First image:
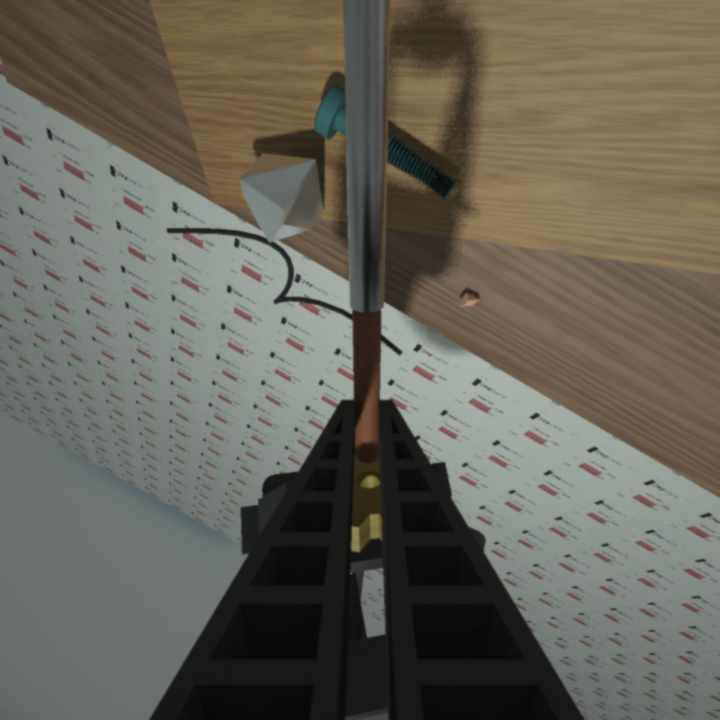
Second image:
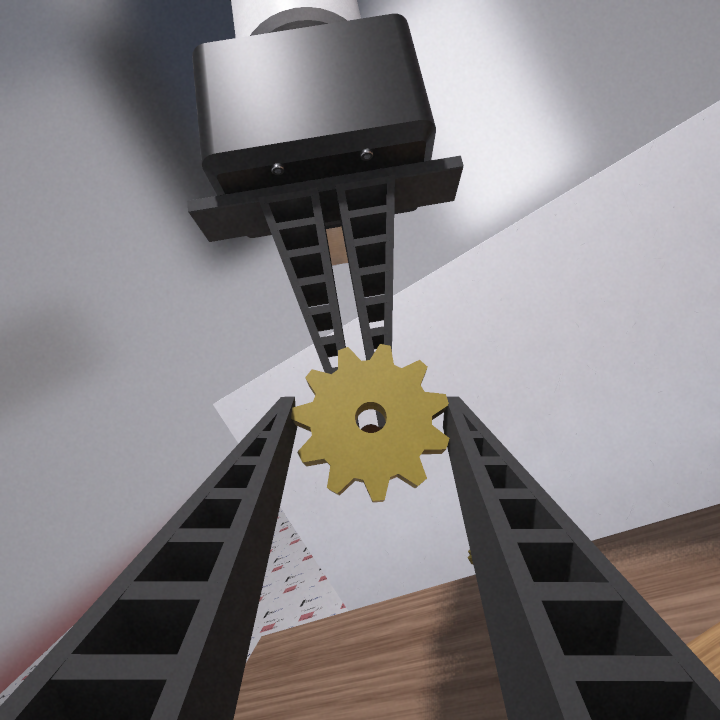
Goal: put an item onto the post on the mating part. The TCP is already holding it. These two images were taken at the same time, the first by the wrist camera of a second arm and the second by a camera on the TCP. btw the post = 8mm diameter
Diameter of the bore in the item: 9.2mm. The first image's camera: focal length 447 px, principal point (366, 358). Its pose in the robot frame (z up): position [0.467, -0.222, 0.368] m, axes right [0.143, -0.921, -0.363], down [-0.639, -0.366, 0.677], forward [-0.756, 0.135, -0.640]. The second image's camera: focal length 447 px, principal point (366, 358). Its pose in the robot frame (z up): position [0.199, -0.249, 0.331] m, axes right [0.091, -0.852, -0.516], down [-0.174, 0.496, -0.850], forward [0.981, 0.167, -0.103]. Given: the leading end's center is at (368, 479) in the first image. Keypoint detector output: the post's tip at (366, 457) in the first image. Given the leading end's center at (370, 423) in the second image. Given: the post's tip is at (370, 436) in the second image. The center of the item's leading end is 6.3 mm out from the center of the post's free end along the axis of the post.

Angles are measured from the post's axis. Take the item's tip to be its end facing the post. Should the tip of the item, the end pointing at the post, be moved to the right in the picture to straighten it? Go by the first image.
Yes
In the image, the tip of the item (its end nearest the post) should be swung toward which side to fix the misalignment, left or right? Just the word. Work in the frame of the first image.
right
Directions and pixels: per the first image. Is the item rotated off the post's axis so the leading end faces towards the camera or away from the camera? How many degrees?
away, 10°
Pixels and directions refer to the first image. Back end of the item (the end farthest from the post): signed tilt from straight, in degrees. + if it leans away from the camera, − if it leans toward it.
-10°
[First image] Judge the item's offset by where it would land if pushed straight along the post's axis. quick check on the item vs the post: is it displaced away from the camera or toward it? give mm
toward the camera, 3.8 mm
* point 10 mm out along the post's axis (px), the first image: (366, 478)
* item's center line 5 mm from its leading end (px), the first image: (369, 491)
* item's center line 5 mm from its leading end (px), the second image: (370, 420)
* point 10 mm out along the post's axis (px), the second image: (370, 436)
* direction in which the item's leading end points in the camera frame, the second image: [0.01, 0.35, 0.93]
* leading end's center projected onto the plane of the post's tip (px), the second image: (370, 424)
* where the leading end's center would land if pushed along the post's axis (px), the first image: (369, 465)
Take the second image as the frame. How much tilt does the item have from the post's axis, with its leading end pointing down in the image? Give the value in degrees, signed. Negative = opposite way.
11
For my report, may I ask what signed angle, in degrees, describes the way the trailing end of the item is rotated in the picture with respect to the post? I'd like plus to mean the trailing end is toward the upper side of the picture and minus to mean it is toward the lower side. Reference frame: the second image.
+11°
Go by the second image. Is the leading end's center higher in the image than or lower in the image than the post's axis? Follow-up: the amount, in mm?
higher, 3.8 mm
